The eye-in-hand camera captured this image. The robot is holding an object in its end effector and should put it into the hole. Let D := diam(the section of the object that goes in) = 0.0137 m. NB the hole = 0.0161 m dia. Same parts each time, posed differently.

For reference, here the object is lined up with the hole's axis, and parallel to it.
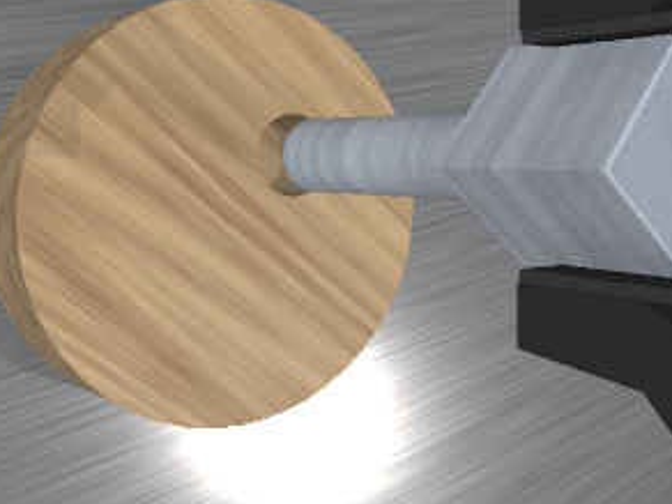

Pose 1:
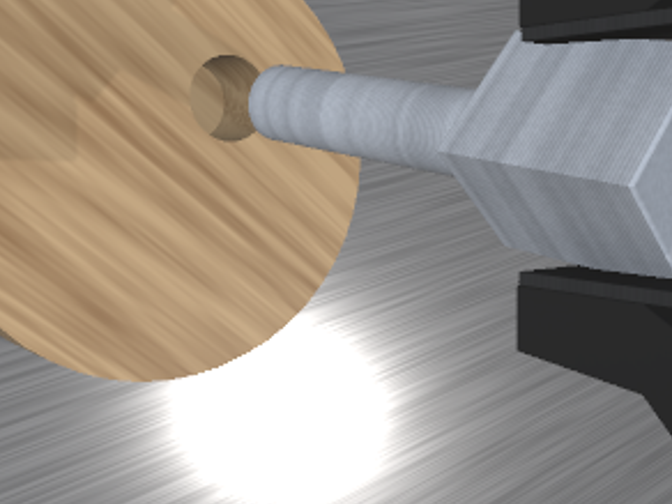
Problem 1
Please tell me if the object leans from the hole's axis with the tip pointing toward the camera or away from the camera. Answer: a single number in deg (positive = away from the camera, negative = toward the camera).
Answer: -7
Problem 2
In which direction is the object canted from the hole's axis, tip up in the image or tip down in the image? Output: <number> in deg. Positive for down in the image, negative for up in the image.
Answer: -8
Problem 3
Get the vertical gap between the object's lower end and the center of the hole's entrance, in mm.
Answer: 7.4 mm

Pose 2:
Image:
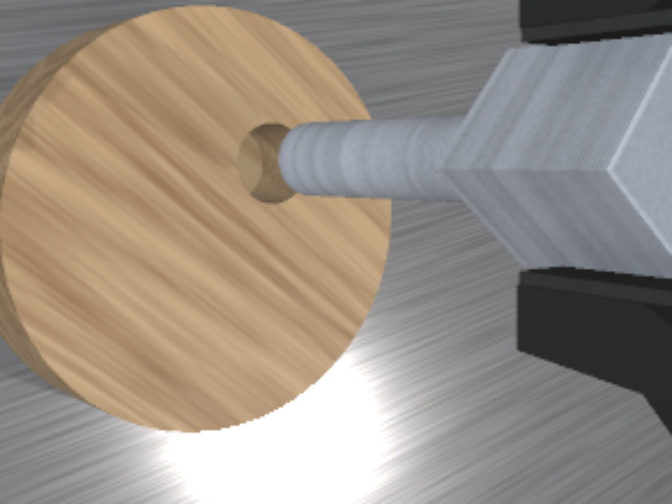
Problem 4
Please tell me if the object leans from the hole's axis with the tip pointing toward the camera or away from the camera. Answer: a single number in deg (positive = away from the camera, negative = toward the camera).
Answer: 0
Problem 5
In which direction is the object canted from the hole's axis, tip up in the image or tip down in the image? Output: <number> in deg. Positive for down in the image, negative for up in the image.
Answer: 0
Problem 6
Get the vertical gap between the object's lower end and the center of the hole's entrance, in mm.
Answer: 11.6 mm

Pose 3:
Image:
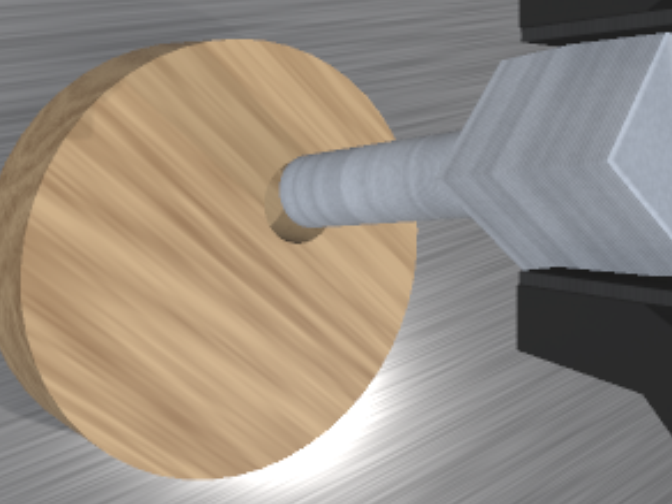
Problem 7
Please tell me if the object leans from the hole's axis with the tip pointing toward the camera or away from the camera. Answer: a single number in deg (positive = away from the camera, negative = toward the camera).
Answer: 2
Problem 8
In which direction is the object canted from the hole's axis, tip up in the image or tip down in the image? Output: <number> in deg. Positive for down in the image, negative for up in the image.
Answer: 8
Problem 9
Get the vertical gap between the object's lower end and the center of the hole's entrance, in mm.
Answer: 1.8 mm

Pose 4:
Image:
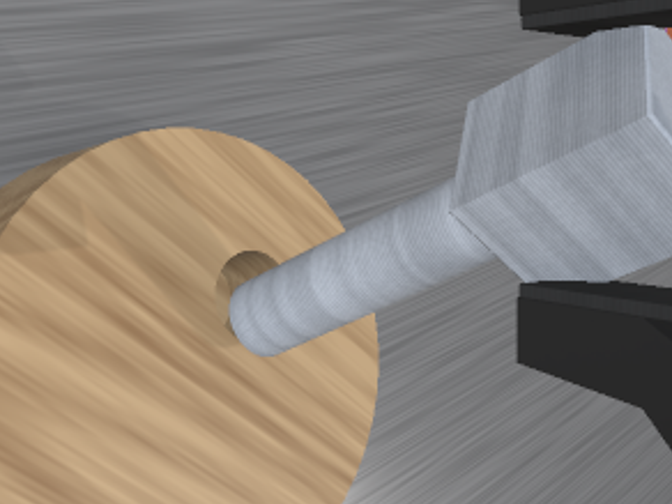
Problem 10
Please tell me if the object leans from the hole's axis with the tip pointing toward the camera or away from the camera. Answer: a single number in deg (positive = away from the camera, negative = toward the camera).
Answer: -6
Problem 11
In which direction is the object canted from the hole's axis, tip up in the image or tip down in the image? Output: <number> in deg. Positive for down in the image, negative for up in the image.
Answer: 15
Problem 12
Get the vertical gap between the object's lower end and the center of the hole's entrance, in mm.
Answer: 2.7 mm

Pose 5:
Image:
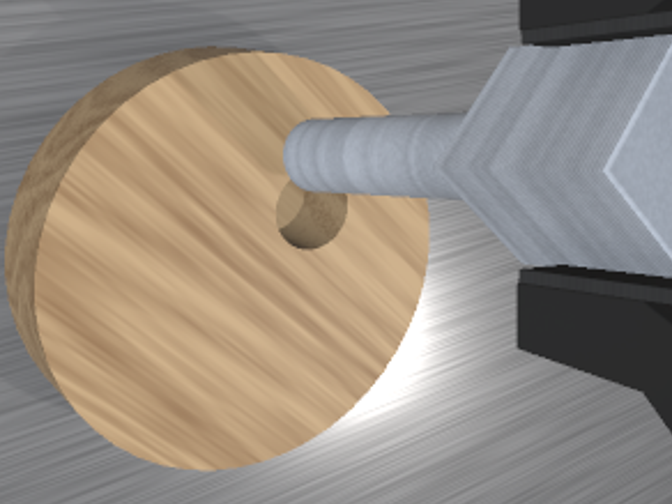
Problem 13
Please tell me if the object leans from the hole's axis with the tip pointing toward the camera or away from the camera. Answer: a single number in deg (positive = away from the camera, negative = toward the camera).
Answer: 0
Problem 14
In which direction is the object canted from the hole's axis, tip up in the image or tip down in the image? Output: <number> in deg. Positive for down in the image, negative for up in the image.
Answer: 8
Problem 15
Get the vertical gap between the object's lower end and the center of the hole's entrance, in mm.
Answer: 2.9 mm

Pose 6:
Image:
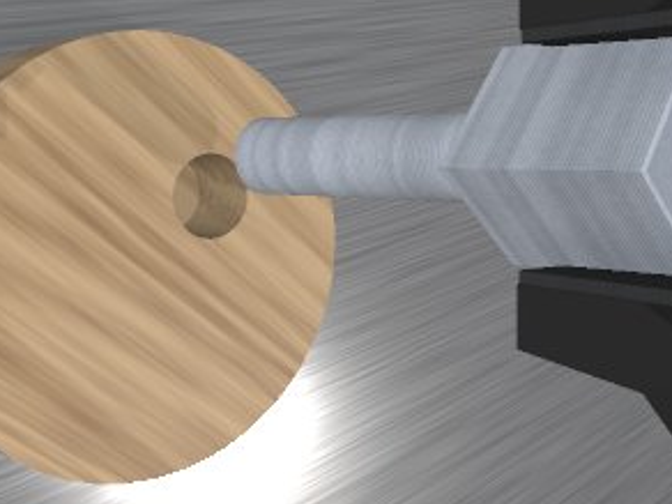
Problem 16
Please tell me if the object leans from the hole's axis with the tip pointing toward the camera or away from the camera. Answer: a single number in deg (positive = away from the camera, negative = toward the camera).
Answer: -5
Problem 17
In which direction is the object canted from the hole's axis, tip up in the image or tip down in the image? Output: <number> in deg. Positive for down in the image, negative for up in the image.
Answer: 0
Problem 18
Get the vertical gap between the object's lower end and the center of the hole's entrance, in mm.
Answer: 11.5 mm

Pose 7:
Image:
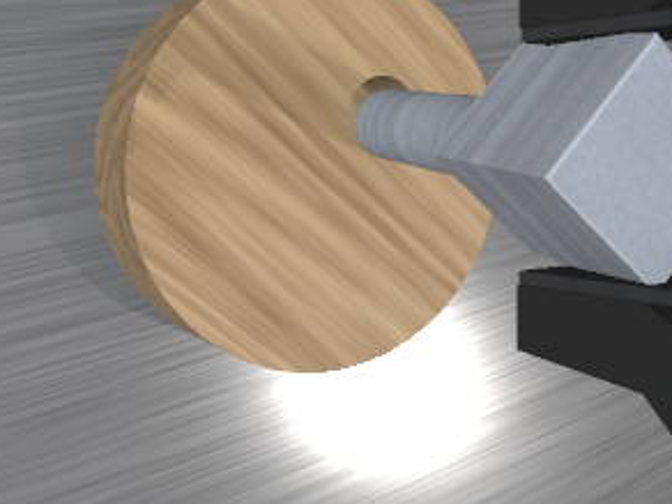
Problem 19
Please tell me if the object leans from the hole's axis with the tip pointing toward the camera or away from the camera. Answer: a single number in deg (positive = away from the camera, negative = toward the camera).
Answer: 8
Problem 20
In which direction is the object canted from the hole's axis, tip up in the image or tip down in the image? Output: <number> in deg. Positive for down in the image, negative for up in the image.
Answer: -3
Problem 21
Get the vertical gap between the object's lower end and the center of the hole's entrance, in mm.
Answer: 2.1 mm
